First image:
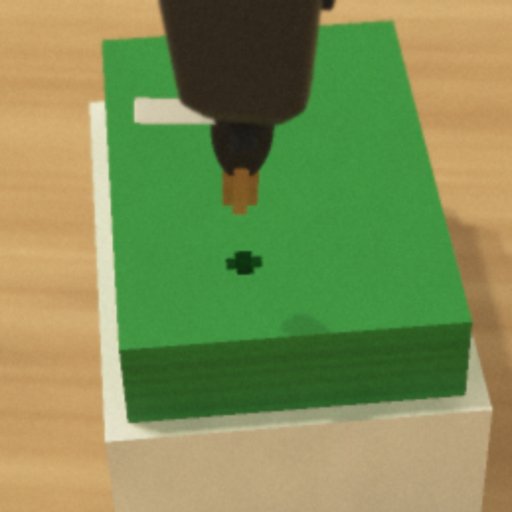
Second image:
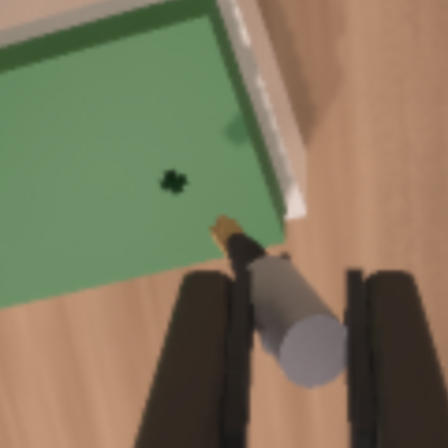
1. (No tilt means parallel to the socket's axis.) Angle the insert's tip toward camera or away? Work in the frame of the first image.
toward
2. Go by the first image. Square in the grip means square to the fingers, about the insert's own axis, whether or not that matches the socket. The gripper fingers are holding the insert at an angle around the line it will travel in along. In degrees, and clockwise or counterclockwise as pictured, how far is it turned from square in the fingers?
13.0 degrees, counterclockwise
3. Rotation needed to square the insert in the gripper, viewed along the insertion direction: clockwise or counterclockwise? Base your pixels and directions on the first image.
Clockwise
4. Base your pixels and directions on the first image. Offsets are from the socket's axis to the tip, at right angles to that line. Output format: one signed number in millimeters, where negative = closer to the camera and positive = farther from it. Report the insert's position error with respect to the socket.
-8.3
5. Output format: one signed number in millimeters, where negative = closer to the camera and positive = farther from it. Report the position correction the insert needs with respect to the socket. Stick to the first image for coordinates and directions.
8.3
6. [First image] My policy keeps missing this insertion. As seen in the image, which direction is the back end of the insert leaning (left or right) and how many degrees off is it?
Right, 2.6 degrees
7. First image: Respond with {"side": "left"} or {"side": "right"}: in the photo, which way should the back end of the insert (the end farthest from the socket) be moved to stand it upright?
{"side": "left"}
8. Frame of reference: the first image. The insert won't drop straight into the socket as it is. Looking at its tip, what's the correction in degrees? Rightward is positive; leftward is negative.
+2.6°
